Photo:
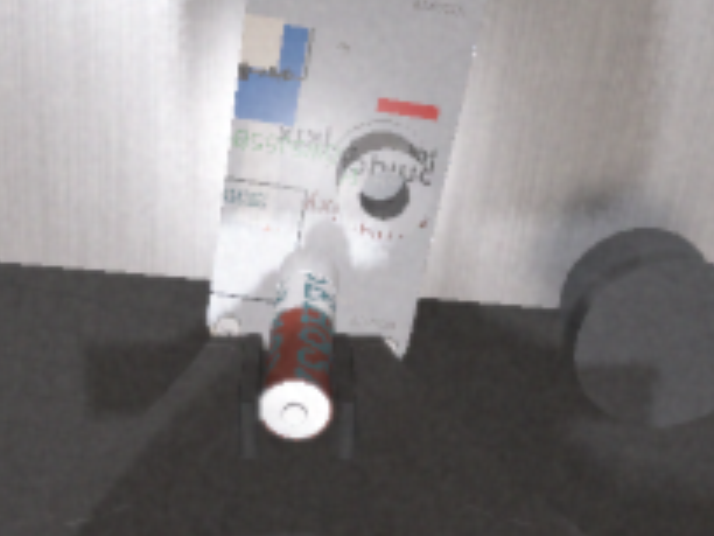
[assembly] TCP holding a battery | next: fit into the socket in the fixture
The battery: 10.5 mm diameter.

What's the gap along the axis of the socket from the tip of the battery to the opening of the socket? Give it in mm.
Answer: 44.7 mm
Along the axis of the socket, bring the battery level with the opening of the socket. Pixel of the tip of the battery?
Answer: [309, 194]
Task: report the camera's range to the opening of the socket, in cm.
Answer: 22.0 cm
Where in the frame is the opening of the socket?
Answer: [384, 196]
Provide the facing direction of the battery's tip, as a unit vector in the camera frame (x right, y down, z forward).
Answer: [0.05, -0.51, 0.86]
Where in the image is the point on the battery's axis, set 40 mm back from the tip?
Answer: [296, 395]
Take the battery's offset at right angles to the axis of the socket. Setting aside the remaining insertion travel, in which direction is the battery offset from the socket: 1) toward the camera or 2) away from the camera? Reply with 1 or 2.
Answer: 1
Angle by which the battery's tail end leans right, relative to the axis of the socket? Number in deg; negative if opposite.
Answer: -3
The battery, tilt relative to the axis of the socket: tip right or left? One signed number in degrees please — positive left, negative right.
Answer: -3
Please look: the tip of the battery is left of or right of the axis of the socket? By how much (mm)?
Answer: Left, 16.5 mm
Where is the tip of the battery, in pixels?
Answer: [308, 272]
